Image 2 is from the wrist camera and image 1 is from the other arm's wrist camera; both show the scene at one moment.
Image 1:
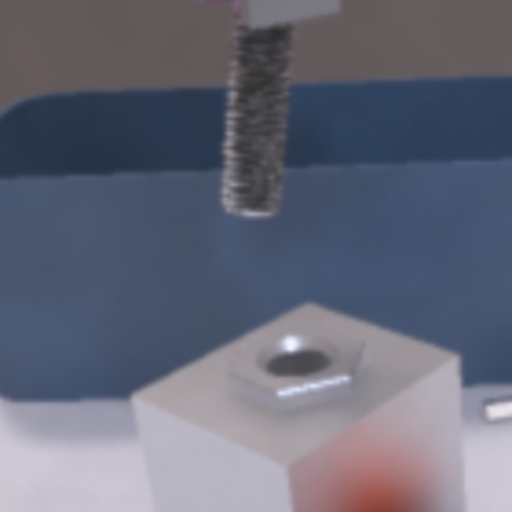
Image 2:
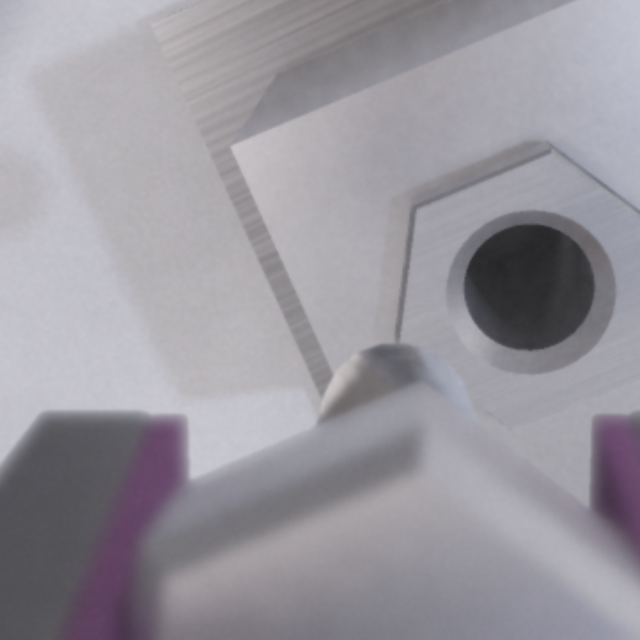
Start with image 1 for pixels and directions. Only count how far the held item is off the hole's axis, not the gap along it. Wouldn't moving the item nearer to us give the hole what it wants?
Yes

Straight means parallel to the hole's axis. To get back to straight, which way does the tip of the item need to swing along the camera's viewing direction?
Away from the camera

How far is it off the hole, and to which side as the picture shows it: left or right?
5.4 mm to the left

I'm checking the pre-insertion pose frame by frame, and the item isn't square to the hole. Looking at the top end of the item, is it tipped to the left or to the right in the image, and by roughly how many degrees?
To the right, about 11°

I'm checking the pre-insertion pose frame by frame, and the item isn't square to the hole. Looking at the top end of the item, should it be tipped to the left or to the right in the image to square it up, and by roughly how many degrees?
To the left, about 11°
